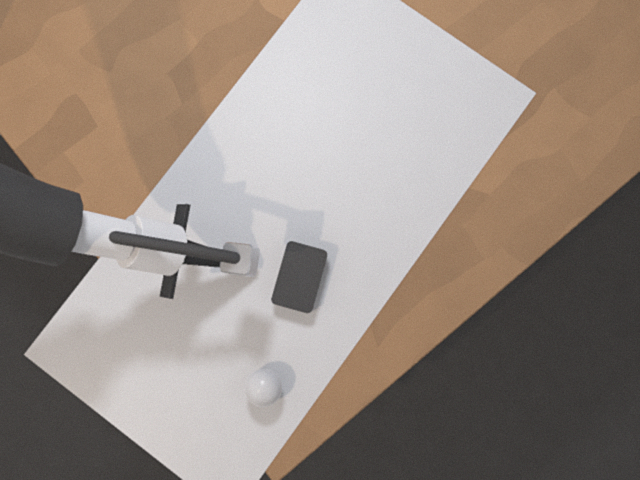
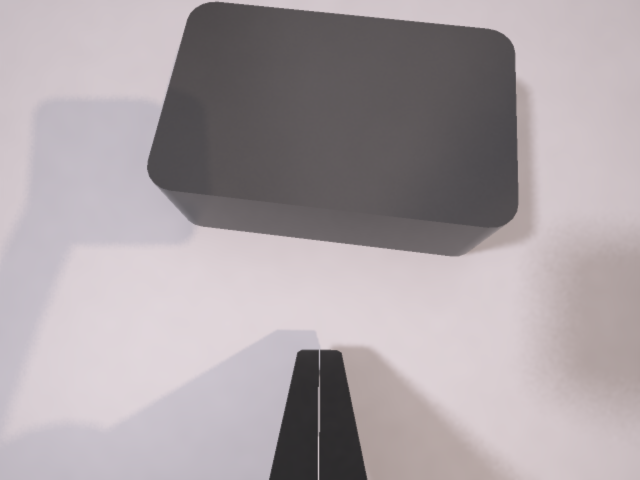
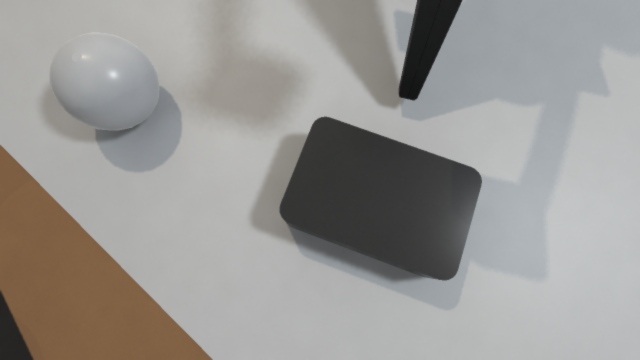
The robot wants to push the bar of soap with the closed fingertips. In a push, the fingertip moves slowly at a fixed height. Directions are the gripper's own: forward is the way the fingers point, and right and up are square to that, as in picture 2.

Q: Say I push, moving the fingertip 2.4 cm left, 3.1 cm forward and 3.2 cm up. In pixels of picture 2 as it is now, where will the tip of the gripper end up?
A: [231, 185]

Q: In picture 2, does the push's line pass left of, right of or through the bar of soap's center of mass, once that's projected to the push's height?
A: Left of it

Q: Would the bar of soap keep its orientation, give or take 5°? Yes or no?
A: No
